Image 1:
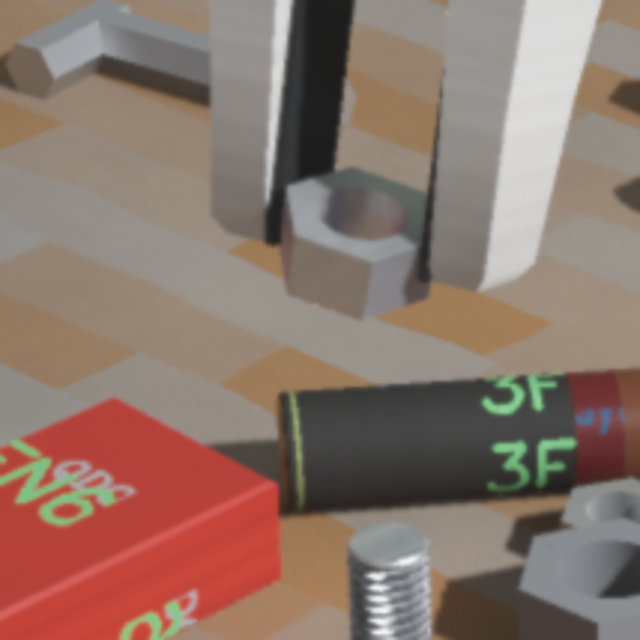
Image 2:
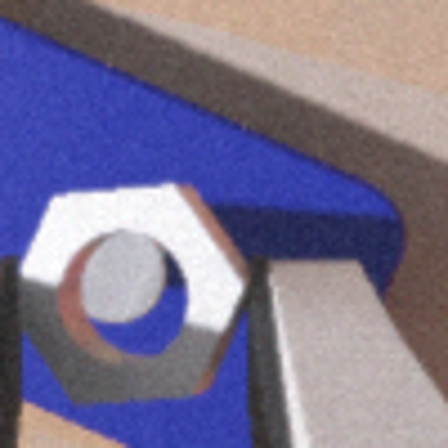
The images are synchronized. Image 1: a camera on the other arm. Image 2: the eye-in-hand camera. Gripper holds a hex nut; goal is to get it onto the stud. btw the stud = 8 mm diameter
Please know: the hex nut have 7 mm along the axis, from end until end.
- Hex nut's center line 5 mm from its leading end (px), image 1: (359, 229)
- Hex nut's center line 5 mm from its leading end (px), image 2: (129, 295)
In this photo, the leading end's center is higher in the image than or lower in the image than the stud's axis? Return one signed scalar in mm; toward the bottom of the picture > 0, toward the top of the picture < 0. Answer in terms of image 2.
-1.7
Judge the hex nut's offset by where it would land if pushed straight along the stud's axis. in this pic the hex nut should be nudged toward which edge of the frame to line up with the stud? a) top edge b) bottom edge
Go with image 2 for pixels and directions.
b
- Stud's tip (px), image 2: (115, 273)
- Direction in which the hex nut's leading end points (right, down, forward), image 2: [0.20, 0.02, 0.98]
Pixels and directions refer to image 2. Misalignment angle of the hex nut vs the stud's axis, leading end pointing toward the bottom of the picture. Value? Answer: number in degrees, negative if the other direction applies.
+3
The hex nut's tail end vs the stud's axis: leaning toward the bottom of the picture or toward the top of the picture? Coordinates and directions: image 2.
Up
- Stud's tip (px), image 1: (388, 542)
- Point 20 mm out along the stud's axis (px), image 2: (113, 301)
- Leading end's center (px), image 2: (144, 291)
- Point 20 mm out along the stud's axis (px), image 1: (384, 360)
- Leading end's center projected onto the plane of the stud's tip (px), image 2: (143, 250)
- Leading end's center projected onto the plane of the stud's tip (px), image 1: (360, 545)
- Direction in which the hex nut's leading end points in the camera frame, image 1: [-0.20, 0.76, 0.61]
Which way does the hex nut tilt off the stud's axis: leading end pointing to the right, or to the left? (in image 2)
Right
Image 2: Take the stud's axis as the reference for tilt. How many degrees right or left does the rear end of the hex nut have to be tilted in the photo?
11° right.
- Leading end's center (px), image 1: (352, 274)
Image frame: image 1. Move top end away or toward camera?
away
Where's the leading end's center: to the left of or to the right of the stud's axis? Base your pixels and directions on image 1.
Left
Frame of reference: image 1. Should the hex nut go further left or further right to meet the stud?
right
